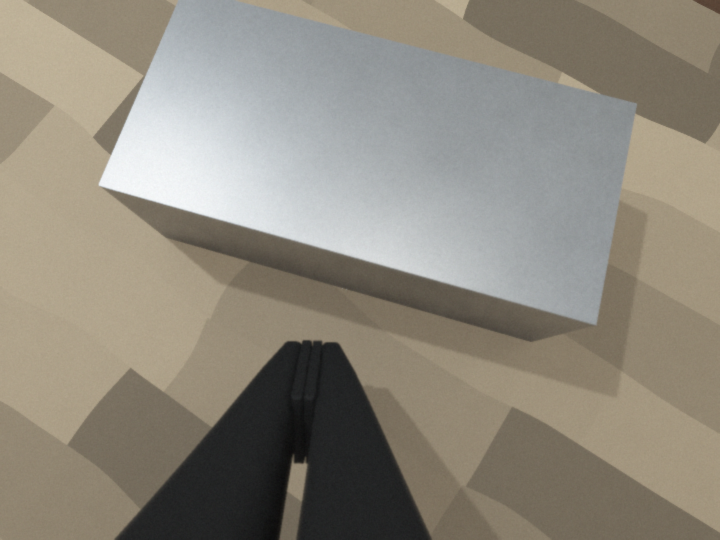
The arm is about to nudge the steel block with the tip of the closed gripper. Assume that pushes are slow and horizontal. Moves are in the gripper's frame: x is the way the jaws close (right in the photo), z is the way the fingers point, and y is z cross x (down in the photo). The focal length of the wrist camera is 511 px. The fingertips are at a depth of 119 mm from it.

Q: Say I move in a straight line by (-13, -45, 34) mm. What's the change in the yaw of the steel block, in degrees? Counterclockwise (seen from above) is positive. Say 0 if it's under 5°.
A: -31
